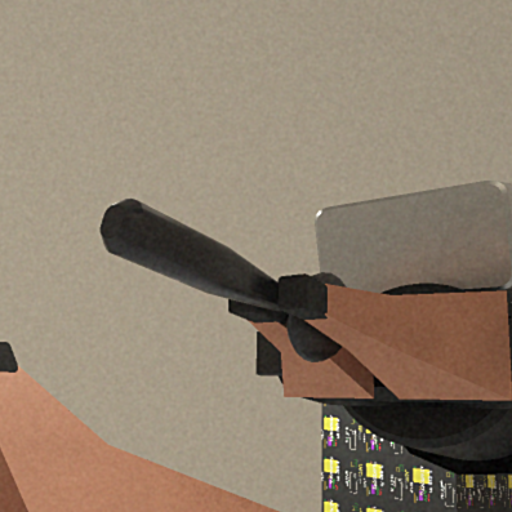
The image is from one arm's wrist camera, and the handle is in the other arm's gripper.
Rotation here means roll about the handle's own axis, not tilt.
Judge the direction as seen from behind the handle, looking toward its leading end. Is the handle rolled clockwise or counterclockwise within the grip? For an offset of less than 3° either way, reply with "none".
Counterclockwise
